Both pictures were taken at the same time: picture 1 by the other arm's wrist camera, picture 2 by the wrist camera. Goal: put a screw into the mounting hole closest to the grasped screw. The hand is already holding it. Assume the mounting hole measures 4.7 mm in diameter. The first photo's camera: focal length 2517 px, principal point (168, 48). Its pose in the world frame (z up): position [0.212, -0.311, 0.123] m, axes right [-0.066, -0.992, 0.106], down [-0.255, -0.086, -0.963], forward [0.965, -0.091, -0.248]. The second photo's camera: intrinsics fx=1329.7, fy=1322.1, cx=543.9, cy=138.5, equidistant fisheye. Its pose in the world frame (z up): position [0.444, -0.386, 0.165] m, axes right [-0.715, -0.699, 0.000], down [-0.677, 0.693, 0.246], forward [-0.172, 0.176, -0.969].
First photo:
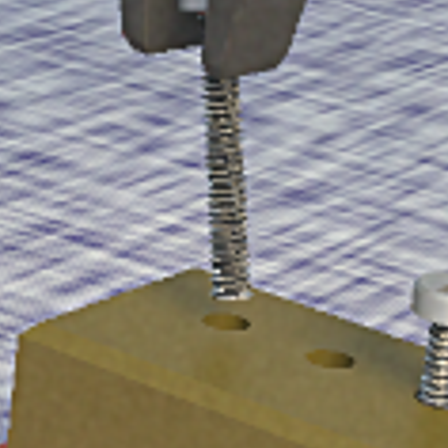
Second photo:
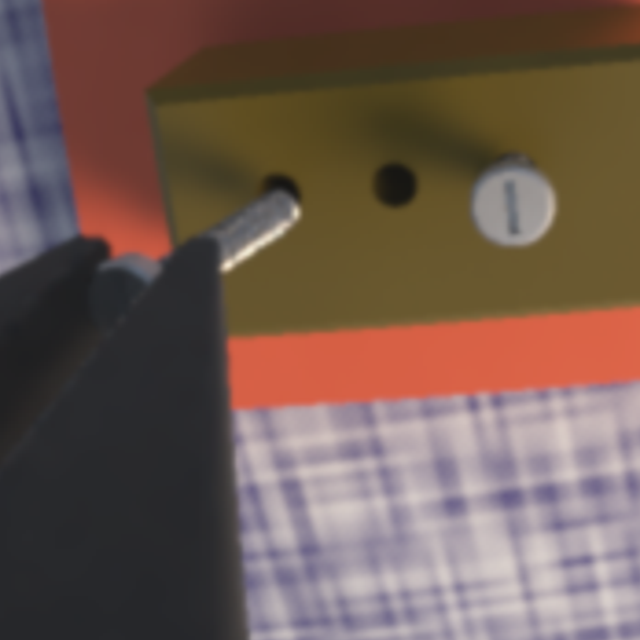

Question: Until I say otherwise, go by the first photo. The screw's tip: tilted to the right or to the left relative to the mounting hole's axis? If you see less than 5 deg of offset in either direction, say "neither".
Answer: right
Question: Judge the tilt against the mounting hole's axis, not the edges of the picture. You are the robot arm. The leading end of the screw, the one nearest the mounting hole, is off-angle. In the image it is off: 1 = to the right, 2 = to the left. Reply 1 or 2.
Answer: 1
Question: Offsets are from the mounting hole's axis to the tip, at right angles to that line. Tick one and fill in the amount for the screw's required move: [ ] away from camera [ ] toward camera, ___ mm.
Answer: Away from camera, 1 mm
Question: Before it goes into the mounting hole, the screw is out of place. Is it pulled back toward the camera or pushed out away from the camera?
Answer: Pulled back
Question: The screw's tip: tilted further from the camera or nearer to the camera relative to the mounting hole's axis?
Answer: nearer
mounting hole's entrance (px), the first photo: (226, 322)
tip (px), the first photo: (231, 297)
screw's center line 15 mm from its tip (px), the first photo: (224, 140)
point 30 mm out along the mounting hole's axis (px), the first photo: (262, 19)
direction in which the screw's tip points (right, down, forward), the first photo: [0.05, 1.00, 0.07]
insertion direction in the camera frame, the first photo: [-0.11, 0.96, 0.25]
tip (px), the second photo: (280, 209)
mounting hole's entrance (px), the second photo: (278, 195)
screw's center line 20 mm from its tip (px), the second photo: (184, 269)
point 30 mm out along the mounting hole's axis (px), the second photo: (206, 303)
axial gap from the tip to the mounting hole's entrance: 3 mm
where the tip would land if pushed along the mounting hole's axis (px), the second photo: (285, 201)
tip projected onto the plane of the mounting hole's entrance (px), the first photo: (228, 325)
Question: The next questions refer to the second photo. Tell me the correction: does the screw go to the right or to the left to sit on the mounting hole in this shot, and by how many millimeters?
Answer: To the left, 1 millimeter
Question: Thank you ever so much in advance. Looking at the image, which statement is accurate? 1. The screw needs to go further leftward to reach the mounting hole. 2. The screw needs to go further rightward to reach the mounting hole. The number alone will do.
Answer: 1
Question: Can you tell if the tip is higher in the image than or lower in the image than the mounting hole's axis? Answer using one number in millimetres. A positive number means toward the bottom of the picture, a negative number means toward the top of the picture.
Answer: 1
